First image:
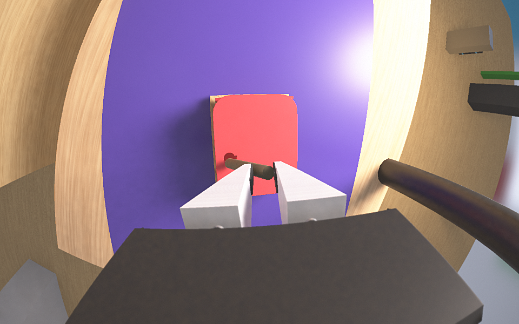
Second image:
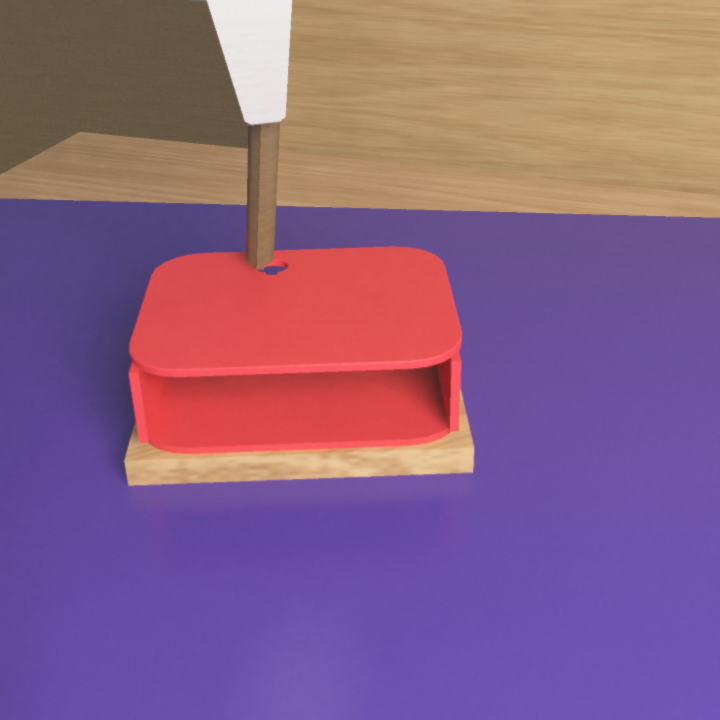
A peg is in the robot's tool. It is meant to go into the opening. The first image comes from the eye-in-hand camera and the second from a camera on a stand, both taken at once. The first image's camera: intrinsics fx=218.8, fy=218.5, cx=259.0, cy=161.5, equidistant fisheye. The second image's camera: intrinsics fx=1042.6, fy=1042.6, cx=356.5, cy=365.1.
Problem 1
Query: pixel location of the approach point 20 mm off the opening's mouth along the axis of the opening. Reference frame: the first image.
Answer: (231, 162)

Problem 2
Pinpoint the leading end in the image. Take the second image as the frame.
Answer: (259, 256)

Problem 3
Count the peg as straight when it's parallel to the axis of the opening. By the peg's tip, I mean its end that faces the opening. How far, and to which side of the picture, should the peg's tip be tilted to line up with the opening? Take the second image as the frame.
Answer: 5° to the right

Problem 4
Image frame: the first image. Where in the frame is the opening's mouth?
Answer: (229, 158)

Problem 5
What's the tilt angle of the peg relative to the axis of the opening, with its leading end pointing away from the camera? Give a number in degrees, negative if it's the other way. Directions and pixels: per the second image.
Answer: 19

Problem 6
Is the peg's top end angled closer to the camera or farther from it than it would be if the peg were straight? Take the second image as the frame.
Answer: It's angled closer to the camera.

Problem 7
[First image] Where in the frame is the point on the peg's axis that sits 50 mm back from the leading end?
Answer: (252, 169)

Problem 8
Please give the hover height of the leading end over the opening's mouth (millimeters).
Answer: 3.8 mm

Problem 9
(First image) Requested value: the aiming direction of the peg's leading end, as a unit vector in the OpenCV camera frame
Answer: [-0.50, -0.09, 0.86]

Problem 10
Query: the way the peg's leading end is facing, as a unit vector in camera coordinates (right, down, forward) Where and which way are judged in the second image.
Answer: [-0.09, 0.66, 0.74]

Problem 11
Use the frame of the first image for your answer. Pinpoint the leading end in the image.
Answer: (229, 163)

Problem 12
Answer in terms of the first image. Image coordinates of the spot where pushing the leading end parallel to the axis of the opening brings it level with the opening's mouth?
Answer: (229, 162)

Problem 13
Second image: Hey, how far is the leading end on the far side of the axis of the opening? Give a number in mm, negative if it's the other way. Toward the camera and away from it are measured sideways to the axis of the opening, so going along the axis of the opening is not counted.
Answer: 0.7

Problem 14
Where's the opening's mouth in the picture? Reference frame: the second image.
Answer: (271, 265)

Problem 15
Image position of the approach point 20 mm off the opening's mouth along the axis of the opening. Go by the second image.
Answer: (268, 216)

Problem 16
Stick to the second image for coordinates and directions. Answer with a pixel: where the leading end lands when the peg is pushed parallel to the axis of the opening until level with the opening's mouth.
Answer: (260, 265)

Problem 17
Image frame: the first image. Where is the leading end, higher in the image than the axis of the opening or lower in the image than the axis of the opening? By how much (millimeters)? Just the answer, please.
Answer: Lower, 4.3 mm

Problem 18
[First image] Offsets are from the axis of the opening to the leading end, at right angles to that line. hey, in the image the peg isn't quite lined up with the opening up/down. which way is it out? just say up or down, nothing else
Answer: down
